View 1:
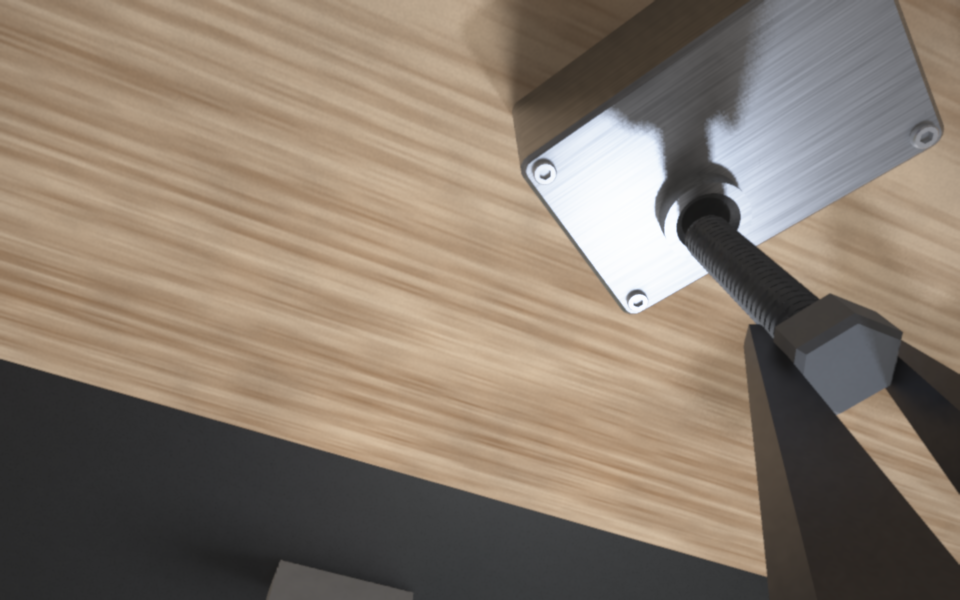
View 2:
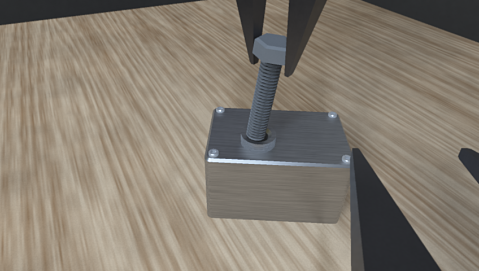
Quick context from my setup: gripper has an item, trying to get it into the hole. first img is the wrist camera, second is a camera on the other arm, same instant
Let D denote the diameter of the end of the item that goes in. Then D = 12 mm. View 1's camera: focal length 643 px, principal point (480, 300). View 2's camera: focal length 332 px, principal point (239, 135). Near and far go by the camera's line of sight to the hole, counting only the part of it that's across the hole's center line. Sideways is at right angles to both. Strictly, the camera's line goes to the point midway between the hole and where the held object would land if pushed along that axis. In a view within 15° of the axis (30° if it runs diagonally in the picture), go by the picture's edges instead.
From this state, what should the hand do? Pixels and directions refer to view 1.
Swing the item's rear end 7 degrees to the left, pivoting on its tip. Move the item 2.1 mm to the right and 2.6 mm toward the viewer. Then guide it straight in.
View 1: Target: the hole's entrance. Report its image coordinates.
(708, 223)
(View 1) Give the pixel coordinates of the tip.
(706, 236)
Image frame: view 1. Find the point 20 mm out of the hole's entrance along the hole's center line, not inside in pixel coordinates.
(734, 260)
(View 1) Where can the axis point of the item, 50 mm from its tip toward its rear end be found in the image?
(815, 338)
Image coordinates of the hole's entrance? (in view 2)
(258, 133)
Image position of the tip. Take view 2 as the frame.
(255, 134)
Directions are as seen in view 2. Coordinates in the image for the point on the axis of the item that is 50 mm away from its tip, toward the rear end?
(272, 59)
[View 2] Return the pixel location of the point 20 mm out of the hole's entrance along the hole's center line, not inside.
(260, 106)
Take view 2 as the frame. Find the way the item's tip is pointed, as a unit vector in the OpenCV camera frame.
[-0.14, 0.78, 0.61]
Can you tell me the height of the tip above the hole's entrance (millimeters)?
0.8 mm
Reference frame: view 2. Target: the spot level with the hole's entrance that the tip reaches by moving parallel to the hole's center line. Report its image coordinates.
(255, 135)
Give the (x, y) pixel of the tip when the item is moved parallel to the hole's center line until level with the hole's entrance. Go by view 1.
(705, 235)
